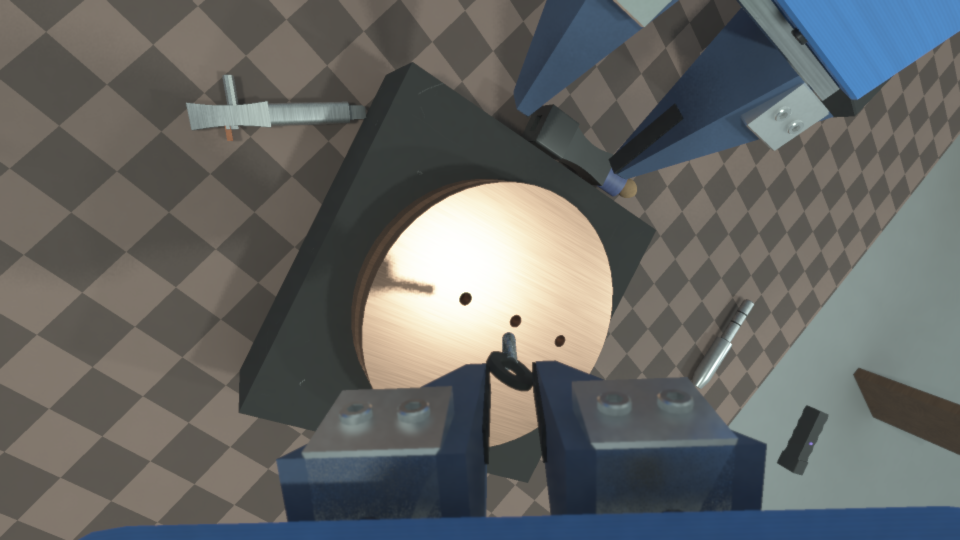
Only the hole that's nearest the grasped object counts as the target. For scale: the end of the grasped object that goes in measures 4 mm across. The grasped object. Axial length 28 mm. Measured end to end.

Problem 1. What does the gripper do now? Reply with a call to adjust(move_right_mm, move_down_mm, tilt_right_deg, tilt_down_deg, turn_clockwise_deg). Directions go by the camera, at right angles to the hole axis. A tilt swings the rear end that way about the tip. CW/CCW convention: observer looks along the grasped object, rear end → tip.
adjust(-0.4, -3.0, 27, 1, 0)
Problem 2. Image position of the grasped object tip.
[508, 338]
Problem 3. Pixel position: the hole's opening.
[465, 298]
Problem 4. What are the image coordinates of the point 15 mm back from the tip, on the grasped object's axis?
[509, 359]
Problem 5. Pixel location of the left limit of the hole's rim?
[458, 299]
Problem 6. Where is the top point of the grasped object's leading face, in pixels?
[508, 331]
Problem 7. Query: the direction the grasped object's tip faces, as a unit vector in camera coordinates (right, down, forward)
[0.04, -0.24, 0.97]
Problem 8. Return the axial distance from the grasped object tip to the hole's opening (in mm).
30.5
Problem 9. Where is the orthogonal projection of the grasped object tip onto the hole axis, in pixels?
[507, 328]
